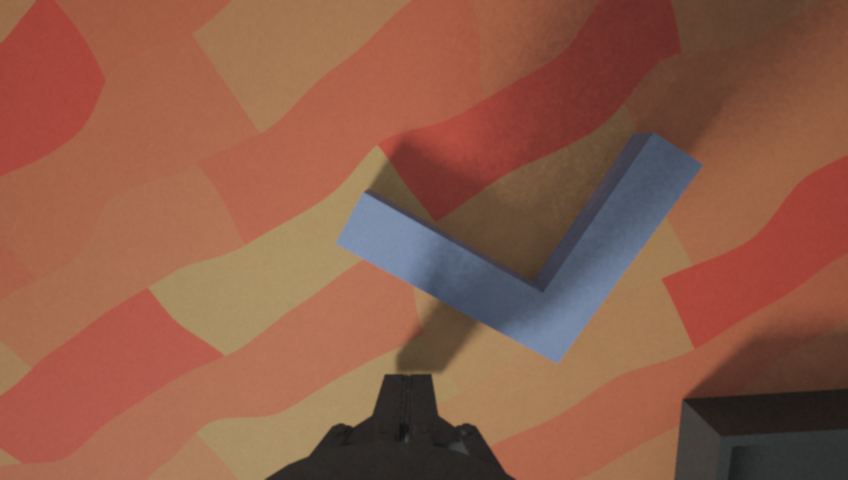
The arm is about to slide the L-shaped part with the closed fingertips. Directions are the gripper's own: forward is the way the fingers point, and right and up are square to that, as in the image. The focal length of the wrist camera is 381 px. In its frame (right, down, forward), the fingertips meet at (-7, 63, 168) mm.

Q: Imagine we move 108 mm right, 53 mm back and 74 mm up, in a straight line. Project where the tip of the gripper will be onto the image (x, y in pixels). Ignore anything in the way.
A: (812, 252)

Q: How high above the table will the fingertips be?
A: 58 mm

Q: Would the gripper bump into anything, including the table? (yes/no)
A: no

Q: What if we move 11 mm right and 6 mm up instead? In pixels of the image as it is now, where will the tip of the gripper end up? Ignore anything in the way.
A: (432, 371)
